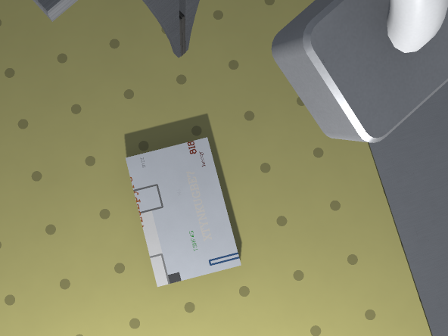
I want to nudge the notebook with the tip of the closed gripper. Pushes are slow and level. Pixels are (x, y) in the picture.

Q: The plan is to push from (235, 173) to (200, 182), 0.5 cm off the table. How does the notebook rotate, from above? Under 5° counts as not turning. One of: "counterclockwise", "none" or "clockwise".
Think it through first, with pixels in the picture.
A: In the picture, it goes mostly left.
The center of mass is at (182, 211).
The push's line passes above the center of mass.
Pushing left, above the center of mass, turns it counterclockwise.
Answer: counterclockwise
